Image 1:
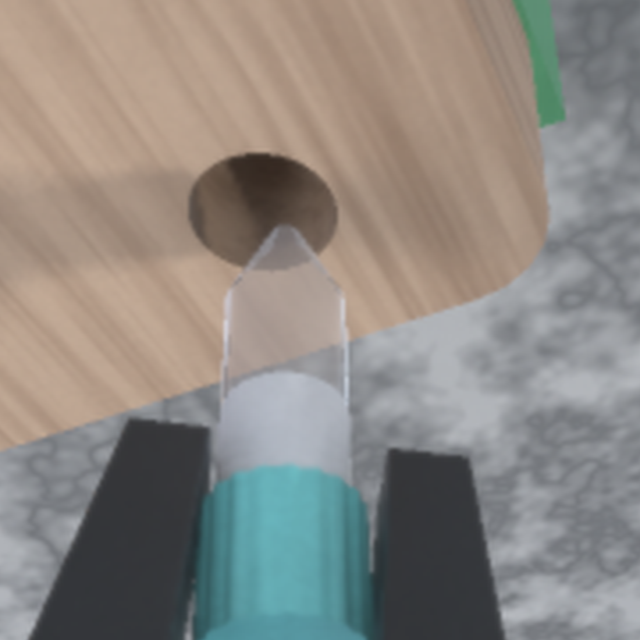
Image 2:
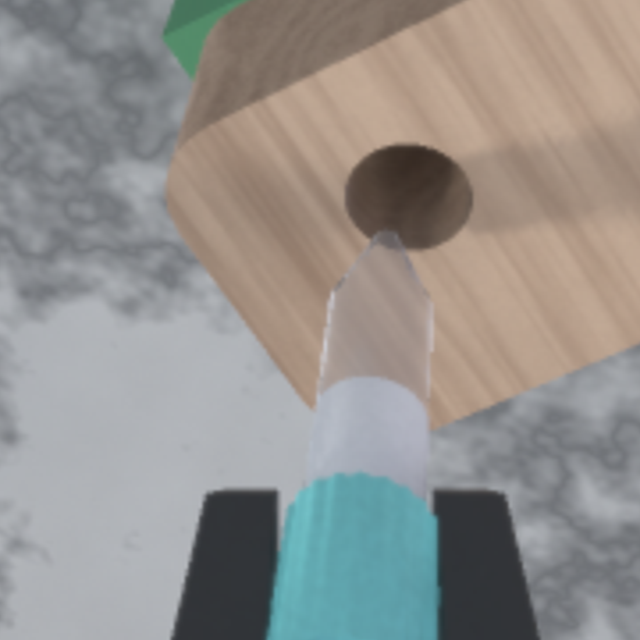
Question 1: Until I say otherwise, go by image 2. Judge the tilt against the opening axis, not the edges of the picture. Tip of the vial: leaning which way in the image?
Right
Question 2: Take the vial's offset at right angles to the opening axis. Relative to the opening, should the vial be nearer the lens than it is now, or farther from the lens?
Nearer
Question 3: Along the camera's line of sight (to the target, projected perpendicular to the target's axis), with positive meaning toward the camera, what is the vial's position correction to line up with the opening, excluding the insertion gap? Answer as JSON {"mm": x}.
{"mm": 1.7}
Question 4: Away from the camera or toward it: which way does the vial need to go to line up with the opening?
toward
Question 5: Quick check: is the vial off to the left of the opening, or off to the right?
It's off to the left.
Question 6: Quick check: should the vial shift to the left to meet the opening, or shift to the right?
It should shift to the right.
